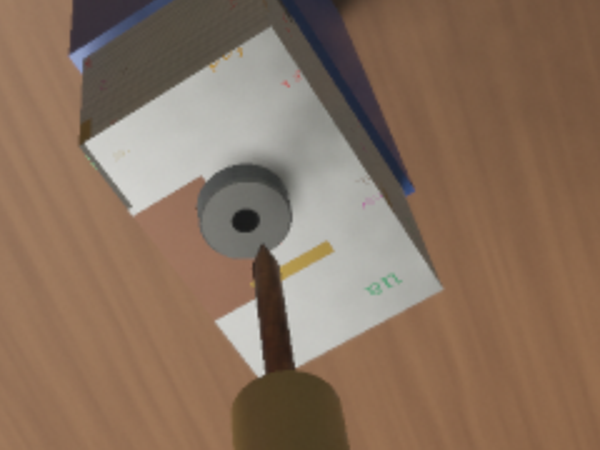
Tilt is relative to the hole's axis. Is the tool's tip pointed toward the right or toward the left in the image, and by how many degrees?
Toward the right, 2°

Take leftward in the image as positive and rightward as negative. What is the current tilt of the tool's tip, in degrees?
-2°

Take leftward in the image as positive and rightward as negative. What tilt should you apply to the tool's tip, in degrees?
2°

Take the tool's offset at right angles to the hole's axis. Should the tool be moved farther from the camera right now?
Yes

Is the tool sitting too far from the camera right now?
No

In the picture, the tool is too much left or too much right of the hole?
Too much right

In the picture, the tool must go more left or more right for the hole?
More left
